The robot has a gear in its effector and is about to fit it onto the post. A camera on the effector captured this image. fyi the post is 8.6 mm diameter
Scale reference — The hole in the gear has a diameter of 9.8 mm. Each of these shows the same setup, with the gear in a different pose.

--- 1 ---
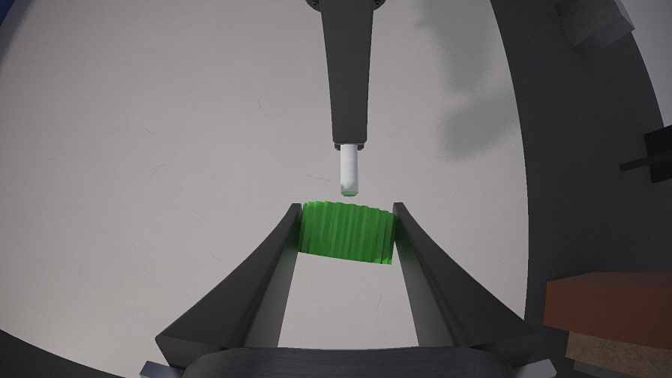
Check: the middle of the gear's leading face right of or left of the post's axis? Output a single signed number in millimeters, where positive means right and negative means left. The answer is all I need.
0.3
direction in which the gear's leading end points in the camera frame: [0.14, -0.97, 0.21]

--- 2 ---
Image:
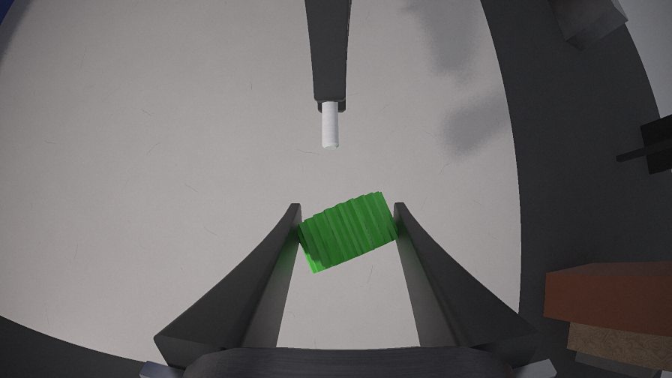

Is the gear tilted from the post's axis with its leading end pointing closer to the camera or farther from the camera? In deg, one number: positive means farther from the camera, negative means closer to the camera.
0.7

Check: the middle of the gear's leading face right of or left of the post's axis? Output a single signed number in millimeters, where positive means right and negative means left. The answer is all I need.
3.3
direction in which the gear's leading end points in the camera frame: [-0.38, -0.90, 0.21]

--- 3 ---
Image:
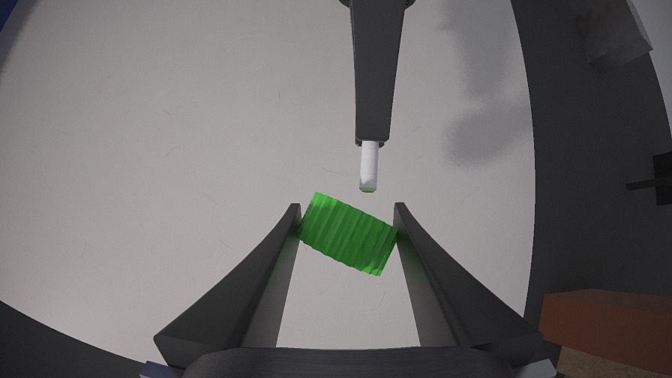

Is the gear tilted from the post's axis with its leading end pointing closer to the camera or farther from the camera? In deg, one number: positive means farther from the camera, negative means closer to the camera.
-3.2

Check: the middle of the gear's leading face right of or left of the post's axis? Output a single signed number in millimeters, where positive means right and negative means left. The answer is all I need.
-4.2
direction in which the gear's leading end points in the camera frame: [0.43, -0.90, 0.10]

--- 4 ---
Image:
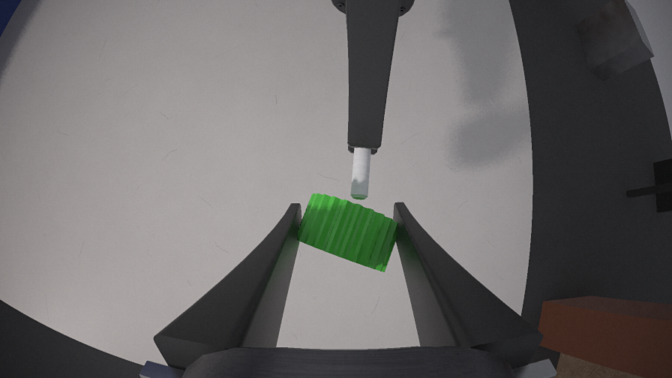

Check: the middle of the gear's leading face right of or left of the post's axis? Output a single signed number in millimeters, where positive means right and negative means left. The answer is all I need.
-1.0
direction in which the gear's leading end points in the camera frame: [0.35, -0.92, 0.19]

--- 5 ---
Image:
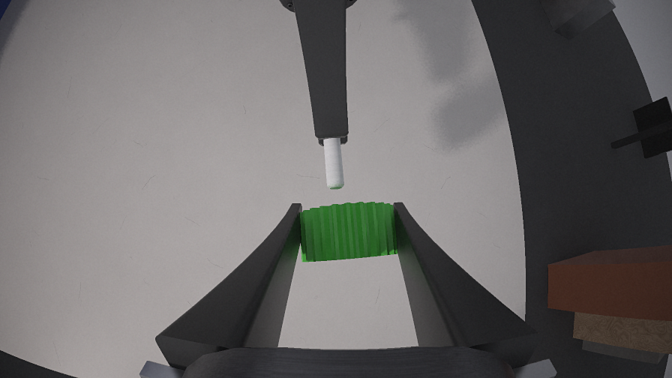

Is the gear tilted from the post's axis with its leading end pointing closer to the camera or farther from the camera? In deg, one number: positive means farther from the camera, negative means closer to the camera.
0.8

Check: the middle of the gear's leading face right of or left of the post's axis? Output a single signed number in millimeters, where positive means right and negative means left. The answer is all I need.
4.0
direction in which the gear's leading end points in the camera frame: [-0.08, -0.97, 0.23]
